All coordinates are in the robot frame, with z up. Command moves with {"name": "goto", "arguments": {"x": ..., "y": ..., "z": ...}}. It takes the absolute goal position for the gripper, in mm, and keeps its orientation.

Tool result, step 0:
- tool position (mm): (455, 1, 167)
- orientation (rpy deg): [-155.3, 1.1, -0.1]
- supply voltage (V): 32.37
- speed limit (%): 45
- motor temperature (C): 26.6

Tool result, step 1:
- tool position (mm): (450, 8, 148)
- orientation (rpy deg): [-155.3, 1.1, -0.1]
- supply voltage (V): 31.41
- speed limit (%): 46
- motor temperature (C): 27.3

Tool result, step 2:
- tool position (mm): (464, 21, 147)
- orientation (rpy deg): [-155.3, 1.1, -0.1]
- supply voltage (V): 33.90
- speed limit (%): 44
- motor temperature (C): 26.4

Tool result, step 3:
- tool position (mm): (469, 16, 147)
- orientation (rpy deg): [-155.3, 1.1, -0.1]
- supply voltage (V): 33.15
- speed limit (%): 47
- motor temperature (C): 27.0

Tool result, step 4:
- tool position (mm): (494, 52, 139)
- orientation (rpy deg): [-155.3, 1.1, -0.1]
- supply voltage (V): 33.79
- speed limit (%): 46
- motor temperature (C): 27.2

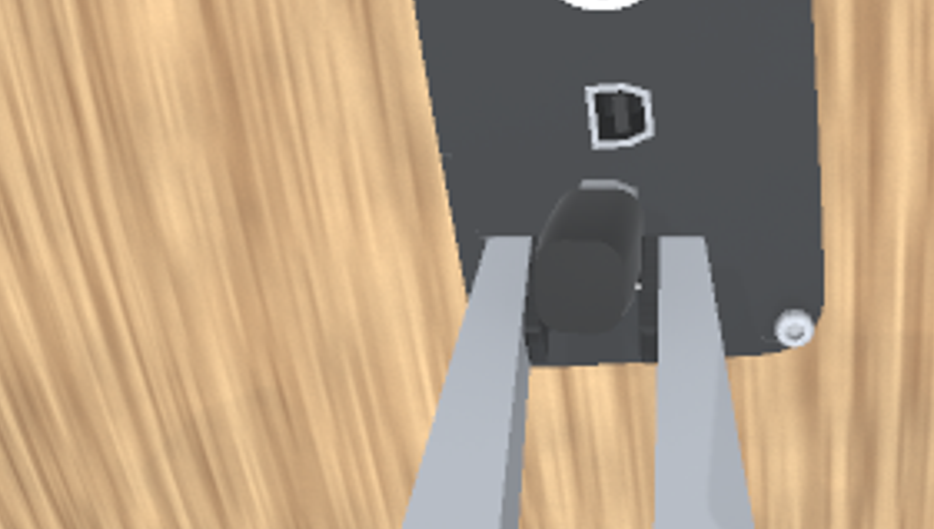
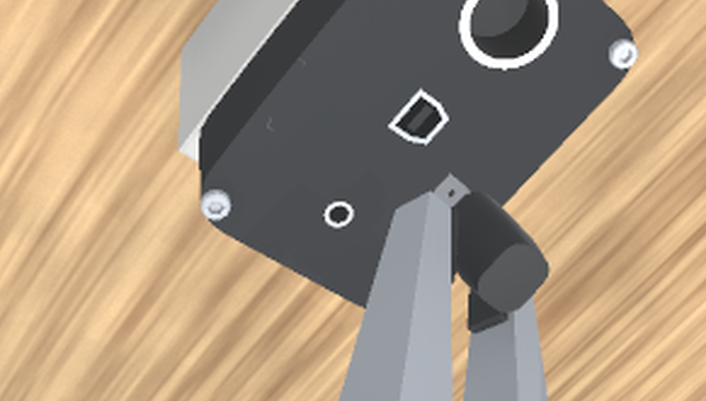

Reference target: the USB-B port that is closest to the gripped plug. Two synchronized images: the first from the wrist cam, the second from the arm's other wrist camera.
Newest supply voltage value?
33.79 V
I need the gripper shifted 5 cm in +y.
{"name": "goto", "arguments": {"x": 494, "y": 102, "z": 139}}
